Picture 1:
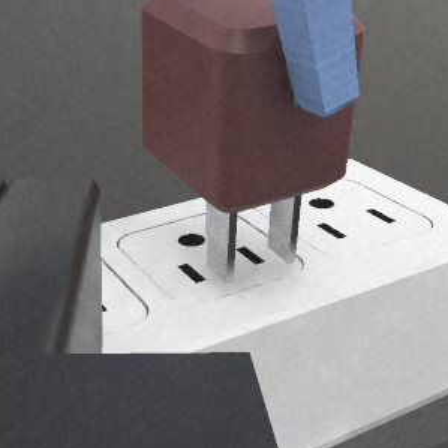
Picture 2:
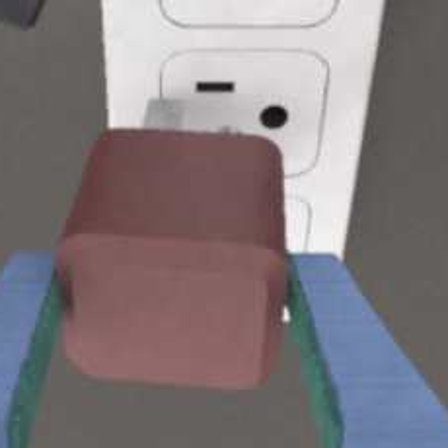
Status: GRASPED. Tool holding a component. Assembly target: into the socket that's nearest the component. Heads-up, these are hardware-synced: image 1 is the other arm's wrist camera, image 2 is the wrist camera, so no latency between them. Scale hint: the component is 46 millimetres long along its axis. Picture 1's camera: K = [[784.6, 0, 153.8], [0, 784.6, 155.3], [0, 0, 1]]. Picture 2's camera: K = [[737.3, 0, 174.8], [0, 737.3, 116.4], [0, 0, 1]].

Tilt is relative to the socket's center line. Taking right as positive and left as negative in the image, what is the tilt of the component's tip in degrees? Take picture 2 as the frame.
6°

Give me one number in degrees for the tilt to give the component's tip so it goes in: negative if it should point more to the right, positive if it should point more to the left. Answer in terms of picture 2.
+6°

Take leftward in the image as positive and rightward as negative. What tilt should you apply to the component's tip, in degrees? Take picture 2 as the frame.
6°

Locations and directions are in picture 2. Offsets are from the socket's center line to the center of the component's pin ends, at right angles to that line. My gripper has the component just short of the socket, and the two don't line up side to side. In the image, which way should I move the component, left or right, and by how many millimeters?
Right, 9 mm

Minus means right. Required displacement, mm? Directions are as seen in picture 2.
-9 mm

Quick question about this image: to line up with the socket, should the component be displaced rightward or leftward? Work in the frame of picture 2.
It should be displaced rightward.
